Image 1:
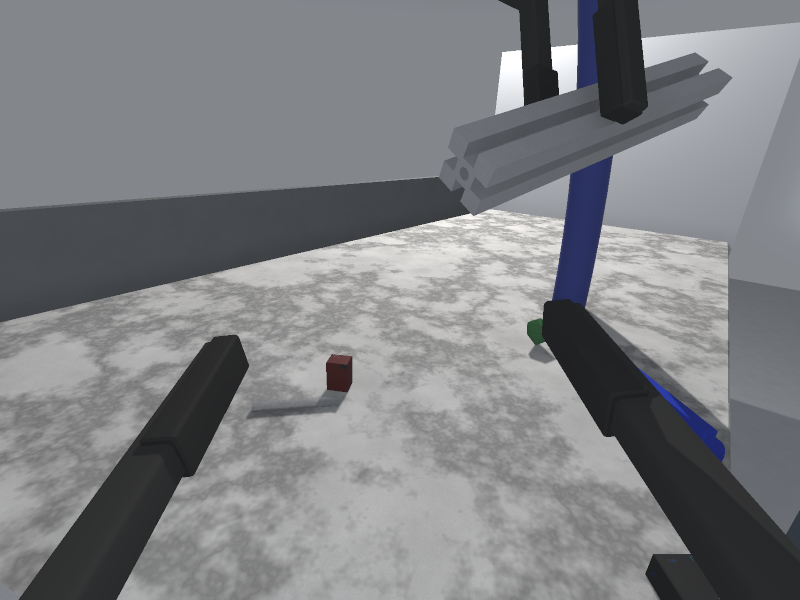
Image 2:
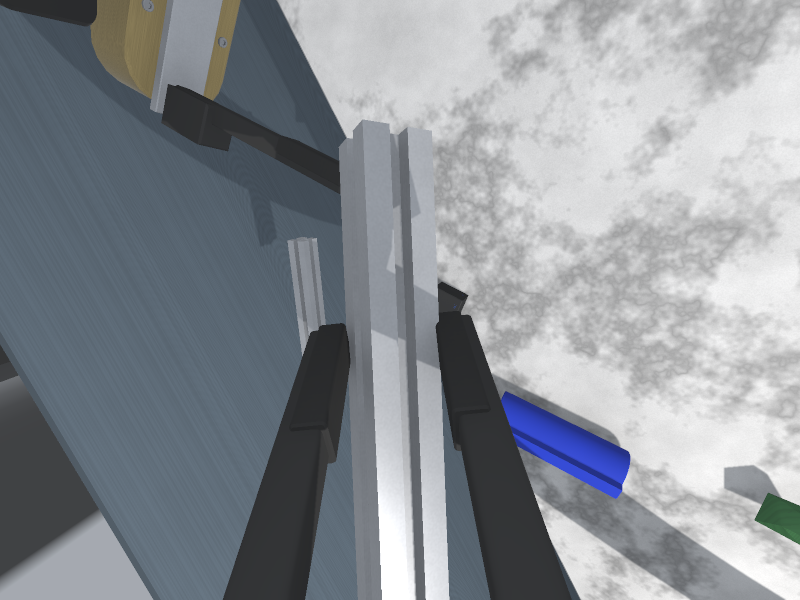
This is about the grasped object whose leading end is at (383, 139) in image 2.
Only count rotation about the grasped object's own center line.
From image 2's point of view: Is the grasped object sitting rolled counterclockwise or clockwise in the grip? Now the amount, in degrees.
clockwise, 28°

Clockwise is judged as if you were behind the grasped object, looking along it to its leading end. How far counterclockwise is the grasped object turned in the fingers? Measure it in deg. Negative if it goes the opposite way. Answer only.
-28

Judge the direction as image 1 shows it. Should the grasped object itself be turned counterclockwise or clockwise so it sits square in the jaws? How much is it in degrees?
clockwise, 28°
